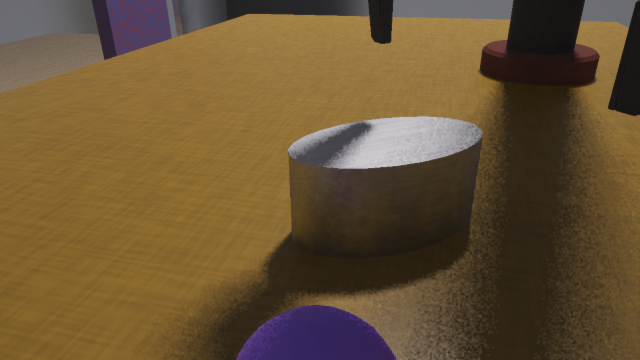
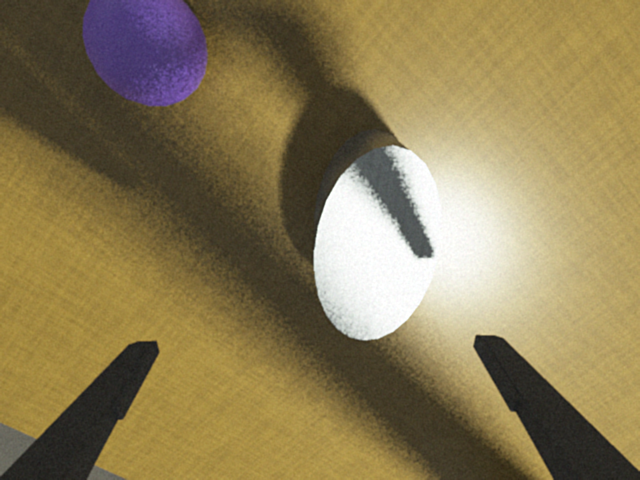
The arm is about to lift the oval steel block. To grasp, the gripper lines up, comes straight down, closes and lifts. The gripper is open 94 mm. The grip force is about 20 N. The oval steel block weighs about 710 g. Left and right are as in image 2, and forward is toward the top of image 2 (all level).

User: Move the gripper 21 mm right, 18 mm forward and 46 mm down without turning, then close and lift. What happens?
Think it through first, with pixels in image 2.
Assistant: Open fingertips: [248, 228] and [487, 225]
Their height above the table: 17 mm
Way in: clear.
The fingers overlap it by 17 mm from their tips.
Width at the pads: 43 mm
Once gripped, the pads press on it head-on.
Weight: about 710 g
Center of mass: [369, 234], 3 mm horizontally from the middle of where it's gripped
The pads can hold that.
Answer: It's held firmly, and lifts cleanly.

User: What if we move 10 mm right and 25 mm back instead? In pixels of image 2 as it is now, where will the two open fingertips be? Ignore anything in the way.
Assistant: [204, 404] and [491, 398]

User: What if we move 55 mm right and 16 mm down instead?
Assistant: [338, 310] and [612, 306]

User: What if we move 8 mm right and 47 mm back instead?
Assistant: [206, 449] and [472, 443]

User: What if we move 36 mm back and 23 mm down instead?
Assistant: [198, 378] and [435, 374]

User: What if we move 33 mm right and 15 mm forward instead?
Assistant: [267, 302] and [599, 297]

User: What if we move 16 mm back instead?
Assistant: [168, 385] and [464, 380]
